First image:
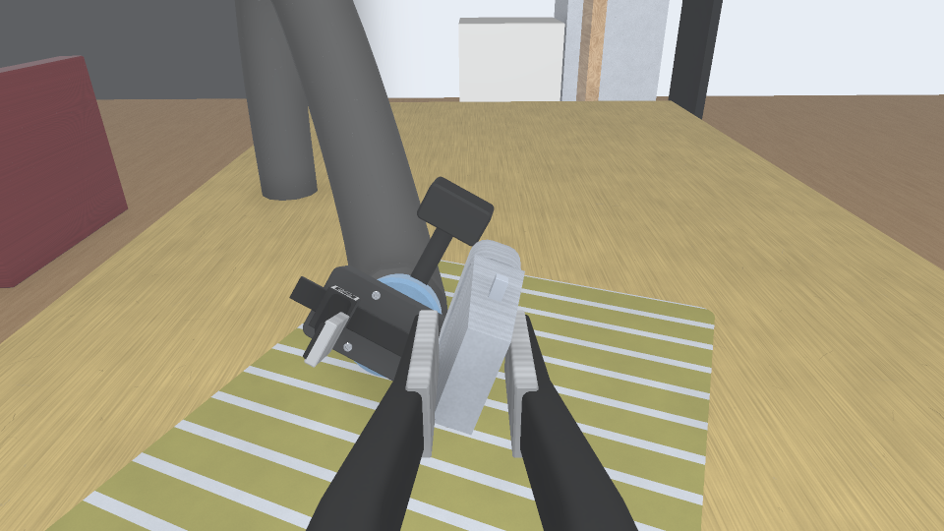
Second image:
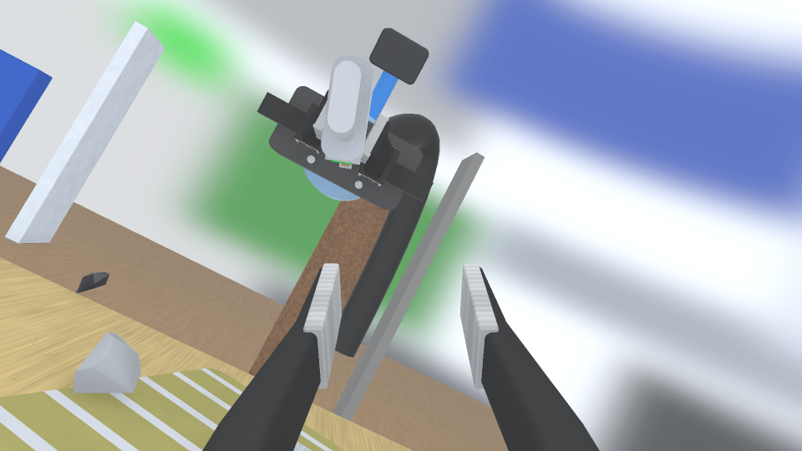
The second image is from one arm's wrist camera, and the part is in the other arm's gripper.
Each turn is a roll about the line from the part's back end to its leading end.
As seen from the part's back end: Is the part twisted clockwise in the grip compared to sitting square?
yes
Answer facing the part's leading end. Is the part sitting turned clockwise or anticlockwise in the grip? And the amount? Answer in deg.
19° anticlockwise
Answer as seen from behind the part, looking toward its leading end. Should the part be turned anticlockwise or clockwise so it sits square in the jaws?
anticlockwise
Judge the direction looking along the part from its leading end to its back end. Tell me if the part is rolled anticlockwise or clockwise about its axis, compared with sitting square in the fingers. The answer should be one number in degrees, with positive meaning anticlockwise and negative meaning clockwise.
+19
